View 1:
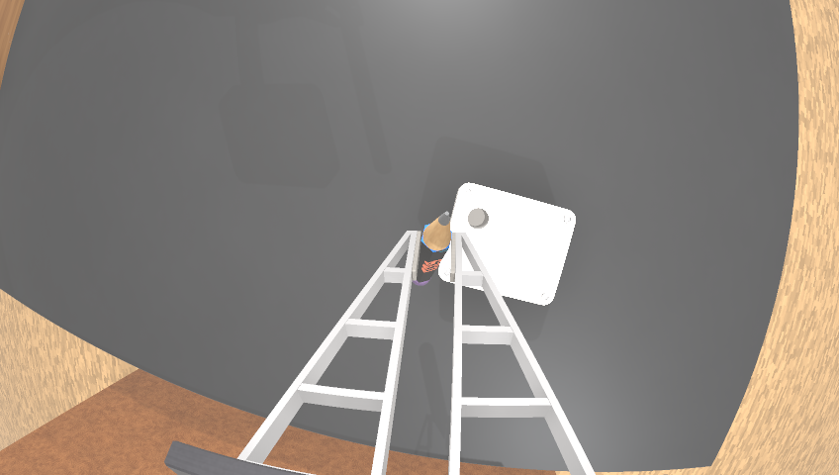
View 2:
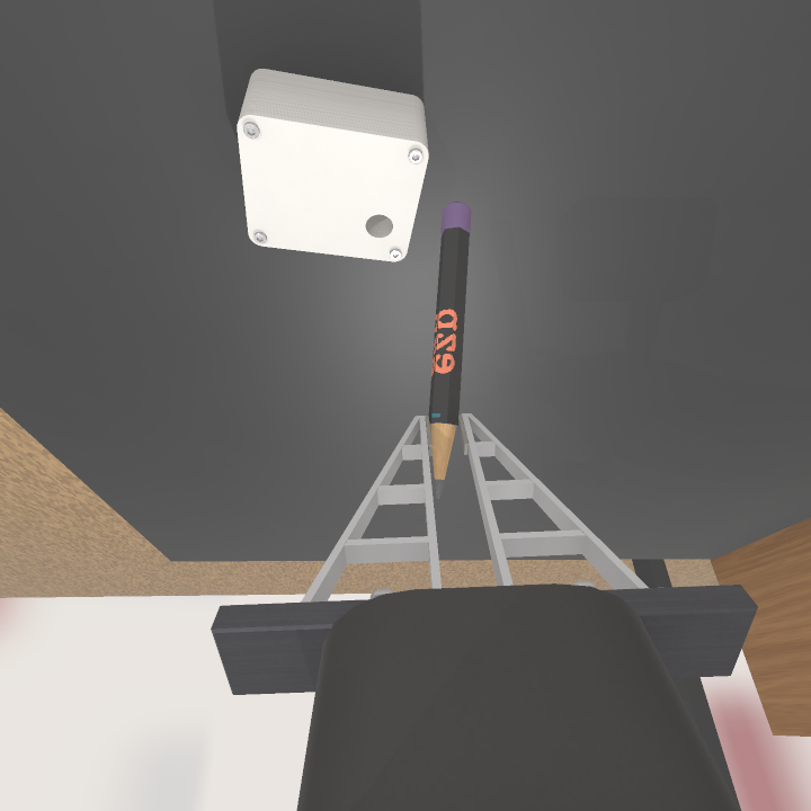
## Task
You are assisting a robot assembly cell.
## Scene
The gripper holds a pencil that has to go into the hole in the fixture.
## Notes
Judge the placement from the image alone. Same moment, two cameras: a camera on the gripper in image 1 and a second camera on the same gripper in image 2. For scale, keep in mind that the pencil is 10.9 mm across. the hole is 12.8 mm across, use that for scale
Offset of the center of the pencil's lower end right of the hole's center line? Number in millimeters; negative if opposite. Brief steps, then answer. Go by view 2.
Leading end at (457, 208), hole at (379, 226)
Gap along the axis ≈ 30.9 mm
Pushed straight in, it lands at (450, 161)
Its miss has a component of 74.9 px right
Scale that way ≈ 2.29 px/mm
Offset = 74.9 / 2.29 = 32.7 mm
=> 32.7

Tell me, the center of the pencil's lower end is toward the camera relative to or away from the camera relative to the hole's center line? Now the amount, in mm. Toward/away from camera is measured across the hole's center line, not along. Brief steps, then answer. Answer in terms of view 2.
Leading end at (457, 208), hole at (379, 226)
Gap along the axis ≈ 30.9 mm
Pushed straight in, it lands at (450, 161)
Its miss has a component of 58.9 px toward the camera
Scale that way ≈ 2.04 px/mm
Offset = 58.9 / 2.04 = 28.9 mm
=> 28.9 mm toward

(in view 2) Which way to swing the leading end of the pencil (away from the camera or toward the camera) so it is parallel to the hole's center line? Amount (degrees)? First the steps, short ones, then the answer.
If it were straight, the pencil would be seen about 37° from end-on
It's seen about 57° from end-on
Its tail end leans 57 - 37 = 20° away from the camera, so its leading end points toward the camera
=> 20° away

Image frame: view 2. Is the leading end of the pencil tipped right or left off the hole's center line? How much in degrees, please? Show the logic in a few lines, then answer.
Leading end at (457, 208)
50 mm back along its center line: (448, 334)
If it were straight, that would be at (470, 306)
The difference has a component of 19.7 px left
At about 2.96 px/mm, that's 19.7 / 2.96 = 6.7 mm
Its tail end leans asin(6.7 / 50) = 8° that way, so its leading end points right
=> 8° right
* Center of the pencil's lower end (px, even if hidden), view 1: (420, 275)
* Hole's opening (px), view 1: (478, 218)
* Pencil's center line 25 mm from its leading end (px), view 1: (423, 267)
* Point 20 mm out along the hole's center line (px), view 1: (481, 220)
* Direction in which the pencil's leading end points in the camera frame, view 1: [-0.06, 0.25, 0.97]
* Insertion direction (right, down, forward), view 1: [0.07, -0.10, 0.99]
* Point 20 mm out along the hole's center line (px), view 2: (379, 256)
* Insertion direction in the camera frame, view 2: [-0.03, -0.84, 0.53]
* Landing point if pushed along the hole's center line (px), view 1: (424, 265)

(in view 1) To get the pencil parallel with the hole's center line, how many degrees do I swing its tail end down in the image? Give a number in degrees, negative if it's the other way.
20

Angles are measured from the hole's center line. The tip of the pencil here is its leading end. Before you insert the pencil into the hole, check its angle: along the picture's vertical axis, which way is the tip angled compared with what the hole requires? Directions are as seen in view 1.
Down
